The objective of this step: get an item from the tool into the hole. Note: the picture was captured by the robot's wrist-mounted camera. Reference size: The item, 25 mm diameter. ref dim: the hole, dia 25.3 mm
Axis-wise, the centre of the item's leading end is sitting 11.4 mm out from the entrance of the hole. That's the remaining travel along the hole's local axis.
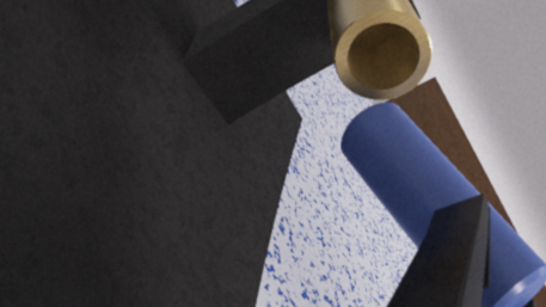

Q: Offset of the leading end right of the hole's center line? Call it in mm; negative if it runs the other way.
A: -11

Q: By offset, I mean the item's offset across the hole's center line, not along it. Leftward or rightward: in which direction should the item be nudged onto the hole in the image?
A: Rightward

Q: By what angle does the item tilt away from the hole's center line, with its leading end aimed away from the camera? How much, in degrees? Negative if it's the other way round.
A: -19

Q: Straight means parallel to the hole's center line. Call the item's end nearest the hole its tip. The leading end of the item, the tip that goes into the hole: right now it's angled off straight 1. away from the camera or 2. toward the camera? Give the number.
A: 2

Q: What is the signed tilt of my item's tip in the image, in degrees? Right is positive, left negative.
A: -20°

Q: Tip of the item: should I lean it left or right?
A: Right.

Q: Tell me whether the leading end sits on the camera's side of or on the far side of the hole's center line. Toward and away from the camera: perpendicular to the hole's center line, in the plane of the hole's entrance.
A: far side

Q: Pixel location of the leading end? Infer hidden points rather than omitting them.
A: (369,128)

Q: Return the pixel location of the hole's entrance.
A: (383,57)

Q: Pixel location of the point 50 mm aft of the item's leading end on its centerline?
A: (460,233)

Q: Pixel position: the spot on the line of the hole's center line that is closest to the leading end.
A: (388,71)

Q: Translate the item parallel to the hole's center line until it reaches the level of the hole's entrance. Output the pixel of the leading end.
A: (365,112)
